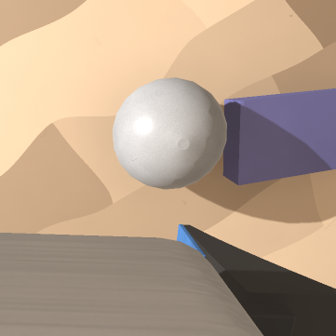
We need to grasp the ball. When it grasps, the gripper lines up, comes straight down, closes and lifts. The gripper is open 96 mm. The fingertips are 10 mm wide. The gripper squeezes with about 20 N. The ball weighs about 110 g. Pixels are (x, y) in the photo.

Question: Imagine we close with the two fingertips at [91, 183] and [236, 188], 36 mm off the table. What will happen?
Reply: A finger catches its edge, and pushes it aside.
